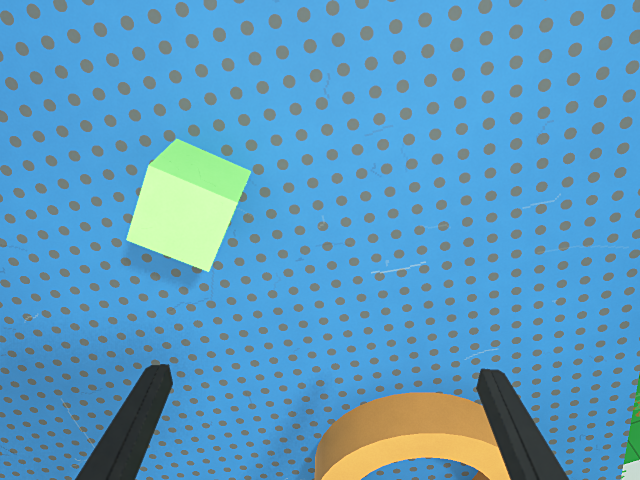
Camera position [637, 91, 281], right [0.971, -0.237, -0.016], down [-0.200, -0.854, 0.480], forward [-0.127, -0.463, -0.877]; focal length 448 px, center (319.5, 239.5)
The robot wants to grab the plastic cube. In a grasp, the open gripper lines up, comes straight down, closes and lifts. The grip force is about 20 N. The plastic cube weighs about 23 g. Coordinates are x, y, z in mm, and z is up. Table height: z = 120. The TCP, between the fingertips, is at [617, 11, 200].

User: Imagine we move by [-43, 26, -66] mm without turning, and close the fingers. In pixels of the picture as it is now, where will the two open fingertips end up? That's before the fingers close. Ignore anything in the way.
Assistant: [90, 206] and [298, 208]

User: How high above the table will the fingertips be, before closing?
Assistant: 13 mm

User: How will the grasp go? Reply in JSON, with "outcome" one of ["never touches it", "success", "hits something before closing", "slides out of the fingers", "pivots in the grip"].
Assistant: {"outcome": "success"}

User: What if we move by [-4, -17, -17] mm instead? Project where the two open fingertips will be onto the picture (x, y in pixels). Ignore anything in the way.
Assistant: [198, 373] and [451, 376]
